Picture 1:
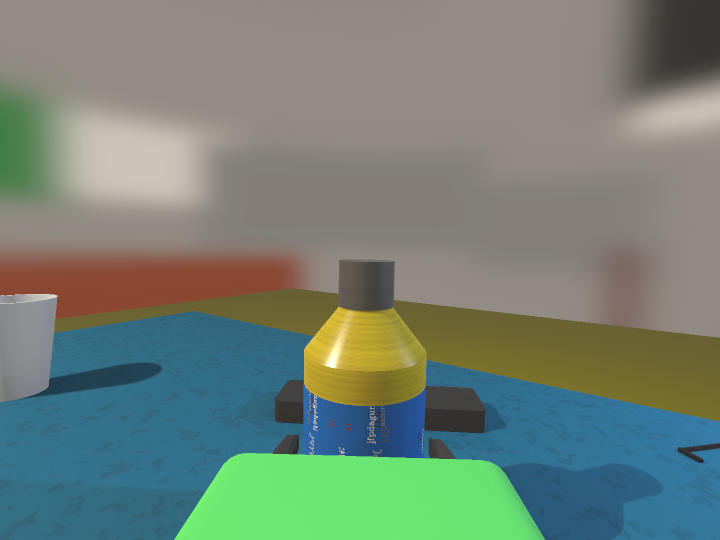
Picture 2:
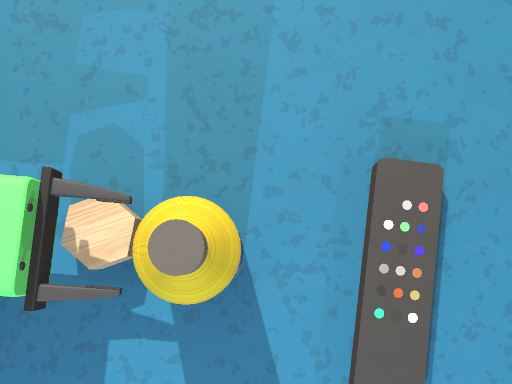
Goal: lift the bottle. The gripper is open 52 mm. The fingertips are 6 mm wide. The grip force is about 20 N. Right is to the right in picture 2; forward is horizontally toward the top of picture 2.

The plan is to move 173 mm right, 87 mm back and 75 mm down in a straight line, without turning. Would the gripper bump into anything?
Yes.
